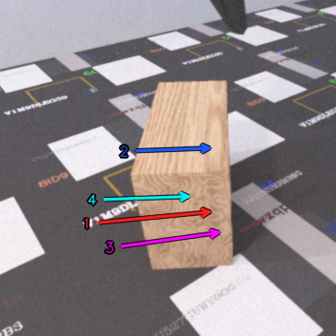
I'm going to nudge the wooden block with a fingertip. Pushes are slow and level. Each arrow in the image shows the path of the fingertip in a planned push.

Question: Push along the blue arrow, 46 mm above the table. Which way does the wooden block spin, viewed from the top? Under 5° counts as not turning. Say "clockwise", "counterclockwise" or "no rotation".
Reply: clockwise
